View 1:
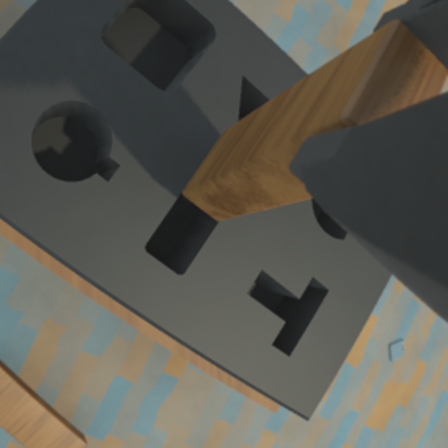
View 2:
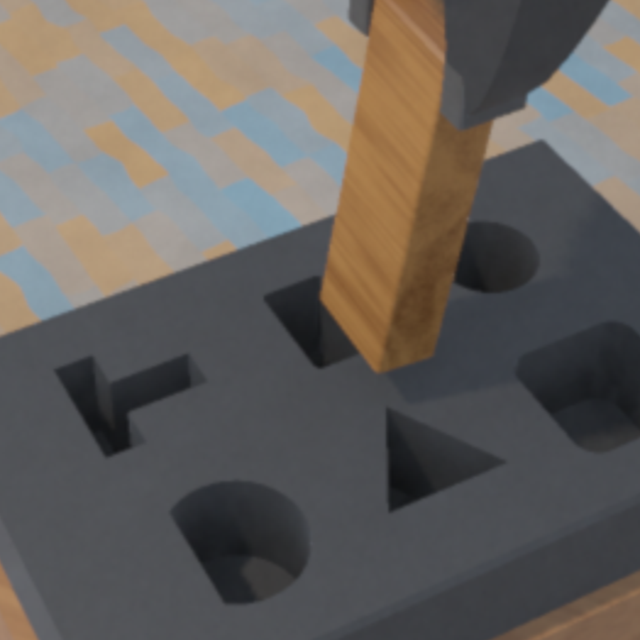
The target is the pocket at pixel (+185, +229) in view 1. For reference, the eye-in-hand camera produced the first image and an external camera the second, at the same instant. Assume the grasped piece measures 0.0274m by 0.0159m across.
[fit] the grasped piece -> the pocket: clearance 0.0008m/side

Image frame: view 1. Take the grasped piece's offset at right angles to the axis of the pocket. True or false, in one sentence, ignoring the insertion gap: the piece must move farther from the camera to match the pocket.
False, it must not move farther from the camera.
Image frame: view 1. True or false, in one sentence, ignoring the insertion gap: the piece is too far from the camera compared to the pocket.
True, it is too far from the camera.
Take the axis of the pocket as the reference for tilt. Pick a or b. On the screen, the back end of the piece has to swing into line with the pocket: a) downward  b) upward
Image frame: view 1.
a
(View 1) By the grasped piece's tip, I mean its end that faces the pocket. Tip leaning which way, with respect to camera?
Away from the camera.
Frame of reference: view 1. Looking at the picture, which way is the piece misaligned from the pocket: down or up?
Up
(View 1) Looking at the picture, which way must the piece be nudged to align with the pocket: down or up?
Down
